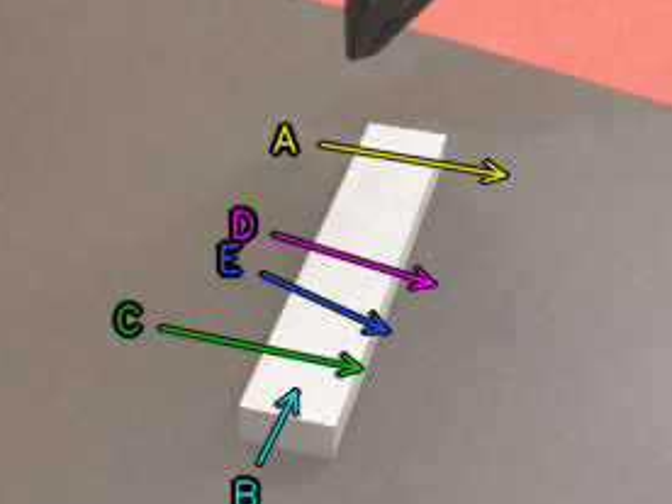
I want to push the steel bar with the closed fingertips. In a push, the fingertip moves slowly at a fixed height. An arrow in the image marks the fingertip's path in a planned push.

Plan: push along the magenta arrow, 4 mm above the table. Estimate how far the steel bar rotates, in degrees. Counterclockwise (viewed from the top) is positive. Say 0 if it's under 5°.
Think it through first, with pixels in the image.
The push goes from (273, 234) to (432, 283).
In the image, it goes mostly right.
The center of mass is at (353, 270). Projected to the push's height, it's at (353, 279).
The push's line passes above the center of mass.
Pushing right, above the center of mass, turns it clockwise.
Answer: -34
